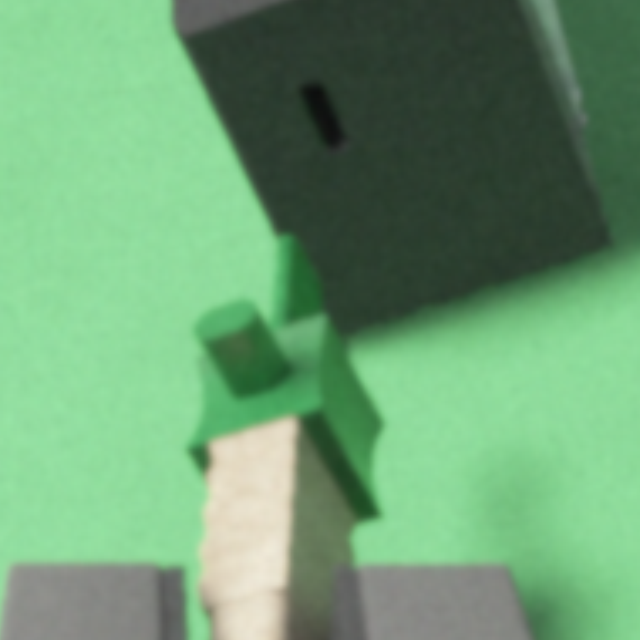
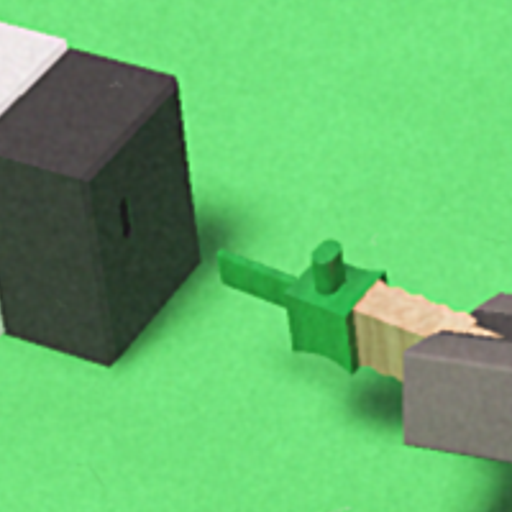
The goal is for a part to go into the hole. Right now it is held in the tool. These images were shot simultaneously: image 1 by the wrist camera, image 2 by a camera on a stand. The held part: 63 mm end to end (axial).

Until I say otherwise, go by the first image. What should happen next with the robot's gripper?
Tilt the part's rear end 5.8° to the right, pivoting on its tip. Twist it 3.0° clockwise, as seen from its rear end. Shift the part 3.1 mm to the right and 1.5 mm toward the viewer. Then slide it straight in.
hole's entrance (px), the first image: (324, 118)
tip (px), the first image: (299, 264)
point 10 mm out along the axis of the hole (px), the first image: (332, 190)
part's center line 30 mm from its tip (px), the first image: (280, 551)
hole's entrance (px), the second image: (126, 216)
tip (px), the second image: (222, 266)
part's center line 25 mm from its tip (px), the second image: (378, 326)
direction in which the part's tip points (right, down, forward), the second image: [-0.86, -0.32, 0.40]
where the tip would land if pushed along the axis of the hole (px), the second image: (114, 234)
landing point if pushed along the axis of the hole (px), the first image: (286, 138)

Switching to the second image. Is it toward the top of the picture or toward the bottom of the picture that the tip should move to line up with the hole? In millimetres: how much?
up, 2.8 mm

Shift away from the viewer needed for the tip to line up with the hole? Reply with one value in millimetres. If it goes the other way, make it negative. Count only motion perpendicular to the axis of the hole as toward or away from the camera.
2.0
